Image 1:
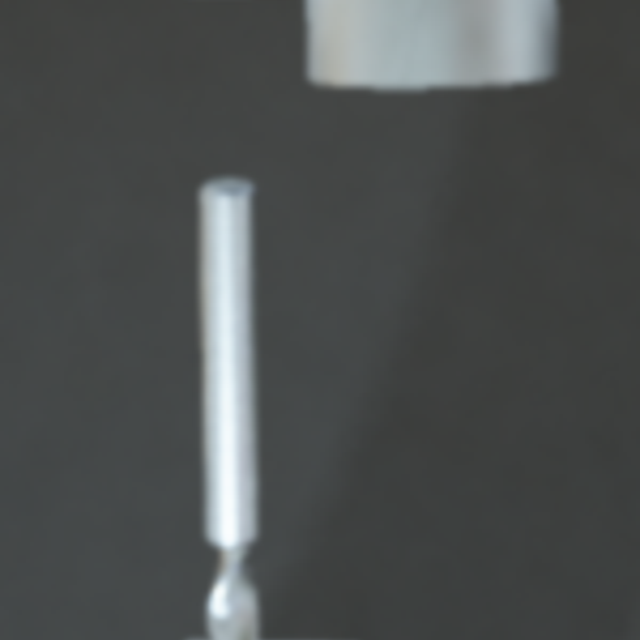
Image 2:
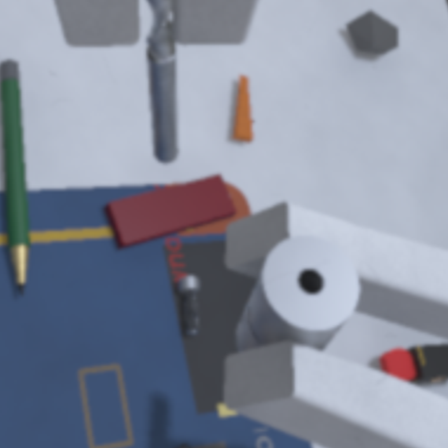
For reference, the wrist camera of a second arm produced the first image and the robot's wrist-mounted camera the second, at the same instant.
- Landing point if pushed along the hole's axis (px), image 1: (223, 54)
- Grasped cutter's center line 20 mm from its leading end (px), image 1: (230, 424)

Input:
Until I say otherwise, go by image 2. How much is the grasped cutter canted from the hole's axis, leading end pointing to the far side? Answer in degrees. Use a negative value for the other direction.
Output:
0
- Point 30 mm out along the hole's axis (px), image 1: (445, 537)
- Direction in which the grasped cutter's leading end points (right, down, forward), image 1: [0.00, -0.99, -0.12]
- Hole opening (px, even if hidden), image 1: (433, 75)
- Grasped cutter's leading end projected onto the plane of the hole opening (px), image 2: (162, 180)

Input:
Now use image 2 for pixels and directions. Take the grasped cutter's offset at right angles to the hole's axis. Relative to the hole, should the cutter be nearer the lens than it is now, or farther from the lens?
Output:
Nearer

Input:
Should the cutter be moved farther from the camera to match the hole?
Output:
No

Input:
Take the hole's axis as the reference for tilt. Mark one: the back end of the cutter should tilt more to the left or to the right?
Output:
right

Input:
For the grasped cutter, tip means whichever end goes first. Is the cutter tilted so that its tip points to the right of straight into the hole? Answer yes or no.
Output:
yes
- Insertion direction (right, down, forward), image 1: [-0.03, -1.00, -0.03]
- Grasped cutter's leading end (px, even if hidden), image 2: (165, 153)
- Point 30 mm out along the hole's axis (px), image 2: (353, 207)
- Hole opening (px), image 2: (310, 281)
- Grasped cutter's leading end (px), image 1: (227, 184)
